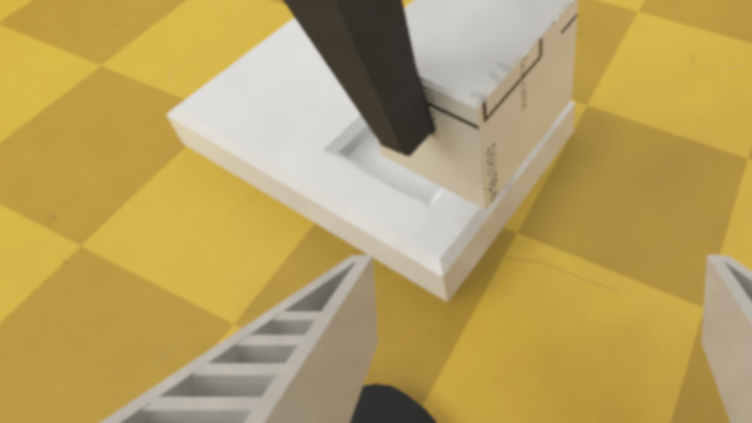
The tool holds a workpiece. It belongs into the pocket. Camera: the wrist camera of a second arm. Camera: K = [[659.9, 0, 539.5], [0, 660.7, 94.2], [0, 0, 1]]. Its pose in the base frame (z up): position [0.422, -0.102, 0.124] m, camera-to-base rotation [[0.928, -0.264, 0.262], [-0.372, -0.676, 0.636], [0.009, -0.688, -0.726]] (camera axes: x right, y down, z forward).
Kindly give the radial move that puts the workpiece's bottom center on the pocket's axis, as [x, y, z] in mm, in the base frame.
[-6.3, 22.8, 0.0]
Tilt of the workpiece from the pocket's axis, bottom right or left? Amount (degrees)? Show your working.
Bottom at (480, 128)
20 mm back along its center line: (473, 47)
If it were straight, that would be at (473, 47)
The difference has a component of 0.0 px left
At about 6.24 px/mm, that's 0.0 / 6.24 = 0.0 mm
Its back end leans asin(0.0 / 20) = 0° that way
So: 0 degrees
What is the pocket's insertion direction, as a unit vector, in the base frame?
[0.00, 0.00, -1.00]
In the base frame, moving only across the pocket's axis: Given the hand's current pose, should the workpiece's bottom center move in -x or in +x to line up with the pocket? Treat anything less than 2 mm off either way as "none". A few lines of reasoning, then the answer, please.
Move right ≈ -10.4 mm, along [0.98, -0.19, 0.00]
Move away from the camera ≈ 21.2 mm, along [0.19, 0.98, 0.00]
x: -10.4 × 0.98 + 21.2 × 0.19 = -6.2 mm
So: -x
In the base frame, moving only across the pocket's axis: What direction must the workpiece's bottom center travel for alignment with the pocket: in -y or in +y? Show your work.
Move right ≈ -10.4 mm, along [0.98, -0.19, 0.00]
Move away from the camera ≈ 21.2 mm, along [0.19, 0.98, 0.00]
y: -10.4 × -0.19 + 21.2 × 0.98 = 22.8 mm
So: +y
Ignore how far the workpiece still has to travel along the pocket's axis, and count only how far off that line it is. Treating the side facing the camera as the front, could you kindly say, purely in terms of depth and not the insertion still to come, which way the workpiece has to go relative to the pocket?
Toward the back
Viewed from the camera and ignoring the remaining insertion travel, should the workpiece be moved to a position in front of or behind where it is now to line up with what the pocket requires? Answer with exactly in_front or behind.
behind
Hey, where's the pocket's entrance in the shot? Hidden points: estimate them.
(426, 122)
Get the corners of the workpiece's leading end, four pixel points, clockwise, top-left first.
(476, 62), (567, 102), (485, 208), (386, 156)
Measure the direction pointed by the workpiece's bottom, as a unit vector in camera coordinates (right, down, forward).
[-0.01, 0.69, 0.73]
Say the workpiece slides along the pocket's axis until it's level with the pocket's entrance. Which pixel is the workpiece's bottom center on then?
(485, 192)
